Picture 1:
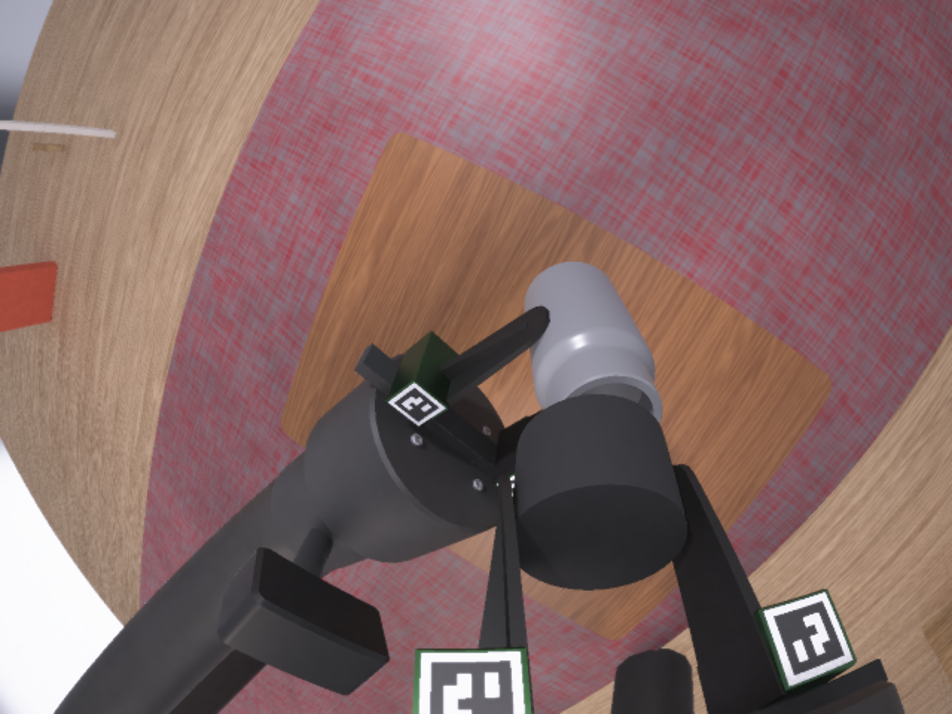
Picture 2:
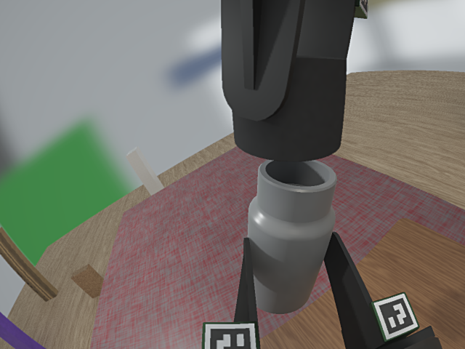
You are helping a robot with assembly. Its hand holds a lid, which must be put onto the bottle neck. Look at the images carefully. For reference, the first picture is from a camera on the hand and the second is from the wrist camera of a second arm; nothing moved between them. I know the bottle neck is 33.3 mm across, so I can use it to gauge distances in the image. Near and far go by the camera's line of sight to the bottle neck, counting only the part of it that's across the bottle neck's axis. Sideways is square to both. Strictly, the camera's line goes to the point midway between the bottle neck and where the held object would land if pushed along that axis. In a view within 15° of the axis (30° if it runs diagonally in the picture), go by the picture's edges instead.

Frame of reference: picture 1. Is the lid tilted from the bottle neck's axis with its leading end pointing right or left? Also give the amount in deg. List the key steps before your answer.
Leading end at (591, 454)
20 mm back along its center line: (596, 513)
If it were straight, that would be at (604, 513)
The difference has a component of 7.9 px left
At about 4.39 px/mm, that's 7.9 / 4.39 = 1.8 mm
Its back end leans asin(1.8 / 20) = 5° that way, so its leading end points right
So: right, 5 deg
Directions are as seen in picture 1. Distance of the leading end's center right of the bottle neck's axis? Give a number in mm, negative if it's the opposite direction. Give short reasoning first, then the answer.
Leading end at (591, 454), bottle neck at (608, 421)
Gap along the axis ≈ 15.4 mm
Pushed straight on, it lands at (582, 417)
Its miss has a component of 23.9 px left
Scale that way ≈ 3.48 px/mm
Offset = 23.9 / 3.48 = 6.9 mm
So: -6.9
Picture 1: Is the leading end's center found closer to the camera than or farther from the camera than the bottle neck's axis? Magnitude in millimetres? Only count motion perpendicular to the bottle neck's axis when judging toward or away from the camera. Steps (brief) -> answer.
Picture 1: leading end at (591, 454), bottle neck at (608, 421)
Picture 2: leading end at (287, 137), bottle neck at (298, 170)
Let g be the gap along the axis, d the offset away from picture 1's camera, and s the offset to the right in picture 1
s ≈ -6.9 mm
In picture 1 it looks 6.7 mm out along the axis: 0.67 g + 0.75 d + 0.03 s = 6.7
In picture 2 it looks 11.3 mm out along the axis: 0.91 g - 0.03 d + 0.41 s = 11.3
Solving: g = 15.4 mm, d = -4.5 mm
So: closer, 4.5 mm
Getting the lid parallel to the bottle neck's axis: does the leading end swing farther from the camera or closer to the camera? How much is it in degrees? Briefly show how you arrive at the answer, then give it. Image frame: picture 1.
Leading end at (591, 454)
20 mm back along its center line: (596, 513)
If it were straight, that would be at (604, 513)
The difference has a component of 1.8 px closer to the camera
At about 2.64 px/mm, that's 1.8 / 2.64 = 0.7 mm
Its back end leans asin(0.7 / 20) = 2° that way, so its leading end points farther from the camera
So: closer, 2 deg
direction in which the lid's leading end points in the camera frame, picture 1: [0.13, -0.52, 0.85]
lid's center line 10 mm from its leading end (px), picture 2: (288, 111)
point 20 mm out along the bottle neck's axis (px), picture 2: (302, 122)
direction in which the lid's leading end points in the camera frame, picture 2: [0.08, 0.86, 0.50]
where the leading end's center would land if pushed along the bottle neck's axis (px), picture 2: (284, 175)
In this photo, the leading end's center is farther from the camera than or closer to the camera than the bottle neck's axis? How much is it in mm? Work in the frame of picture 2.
closer, 6.3 mm
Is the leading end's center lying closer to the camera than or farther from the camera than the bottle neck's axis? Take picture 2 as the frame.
closer
